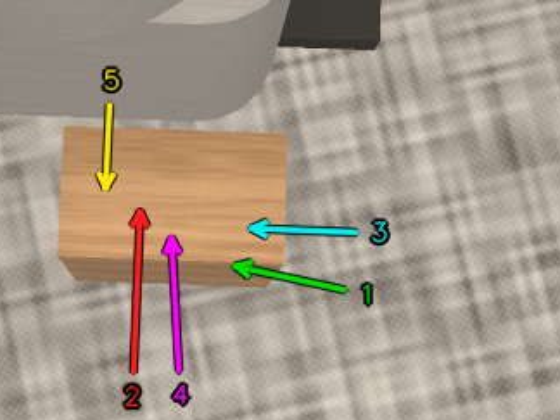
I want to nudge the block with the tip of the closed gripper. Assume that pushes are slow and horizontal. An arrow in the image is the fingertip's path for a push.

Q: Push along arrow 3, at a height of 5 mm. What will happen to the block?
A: It slides along with almost no turn.
